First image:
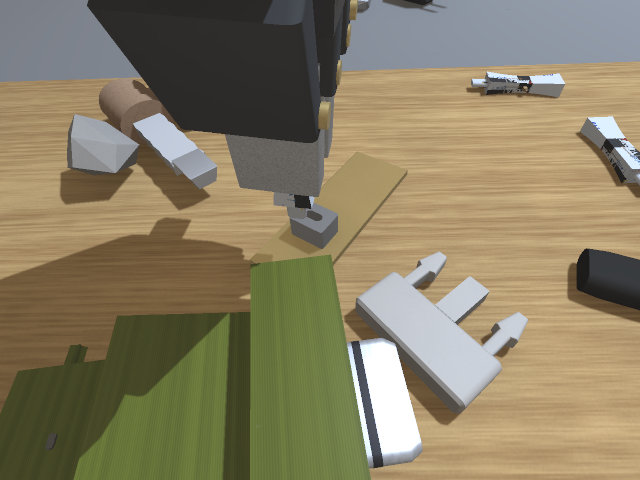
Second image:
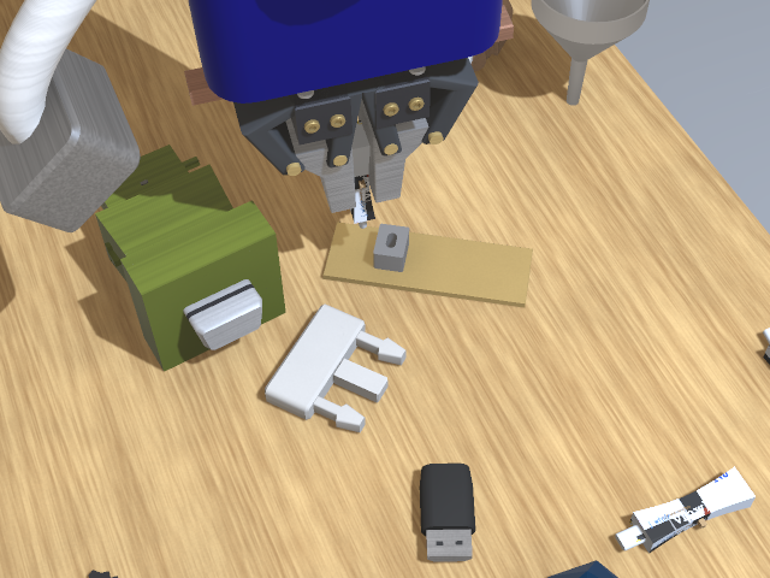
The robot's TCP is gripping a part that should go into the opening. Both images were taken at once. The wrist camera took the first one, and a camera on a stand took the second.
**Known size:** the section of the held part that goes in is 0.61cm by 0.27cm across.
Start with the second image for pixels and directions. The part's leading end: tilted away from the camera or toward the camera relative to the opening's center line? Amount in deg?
1 degree away
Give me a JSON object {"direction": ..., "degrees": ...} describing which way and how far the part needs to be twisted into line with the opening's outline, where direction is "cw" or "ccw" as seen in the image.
{"direction": "cw", "degrees": 25}
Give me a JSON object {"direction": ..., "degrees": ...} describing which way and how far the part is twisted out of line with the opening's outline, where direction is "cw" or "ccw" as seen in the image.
{"direction": "ccw", "degrees": 25}
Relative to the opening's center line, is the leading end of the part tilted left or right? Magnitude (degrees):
1 degree right
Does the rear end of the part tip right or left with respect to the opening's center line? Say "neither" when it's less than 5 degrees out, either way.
neither
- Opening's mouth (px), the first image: [313, 215]
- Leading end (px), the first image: [297, 215]
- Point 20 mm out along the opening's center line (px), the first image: [310, 171]
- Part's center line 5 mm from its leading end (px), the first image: [295, 204]
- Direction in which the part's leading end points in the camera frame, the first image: [0.03, 0.63, 0.78]
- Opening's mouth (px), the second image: [391, 240]
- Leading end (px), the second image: [361, 222]
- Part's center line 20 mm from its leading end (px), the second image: [359, 186]
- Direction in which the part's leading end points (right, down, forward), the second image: [0.03, 0.58, 0.82]
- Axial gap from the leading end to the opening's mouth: 10.1 mm
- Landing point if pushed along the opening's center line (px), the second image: [362, 239]
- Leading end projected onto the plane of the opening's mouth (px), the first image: [299, 236]
